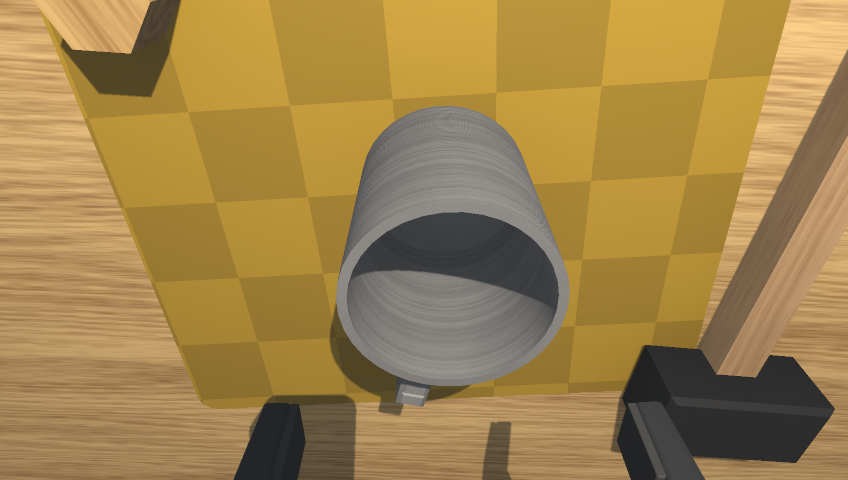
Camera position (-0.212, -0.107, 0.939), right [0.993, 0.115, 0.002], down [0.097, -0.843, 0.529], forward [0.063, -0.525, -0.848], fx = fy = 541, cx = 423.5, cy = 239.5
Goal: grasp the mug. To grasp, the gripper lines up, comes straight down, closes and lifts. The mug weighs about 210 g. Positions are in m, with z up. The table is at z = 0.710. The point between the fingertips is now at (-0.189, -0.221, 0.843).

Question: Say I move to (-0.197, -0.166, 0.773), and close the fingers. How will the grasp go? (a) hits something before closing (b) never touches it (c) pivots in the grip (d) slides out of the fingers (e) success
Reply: b

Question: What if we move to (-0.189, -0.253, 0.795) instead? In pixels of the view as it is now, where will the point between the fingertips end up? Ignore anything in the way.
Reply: (440, 375)

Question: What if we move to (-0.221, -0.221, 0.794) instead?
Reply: (358, 296)

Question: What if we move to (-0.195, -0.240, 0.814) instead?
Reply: (429, 388)

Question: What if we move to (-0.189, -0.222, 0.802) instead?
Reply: (453, 323)

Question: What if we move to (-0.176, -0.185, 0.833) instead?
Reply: (534, 295)

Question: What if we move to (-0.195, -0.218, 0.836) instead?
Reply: (438, 389)

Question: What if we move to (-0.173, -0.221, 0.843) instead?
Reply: (518, 426)
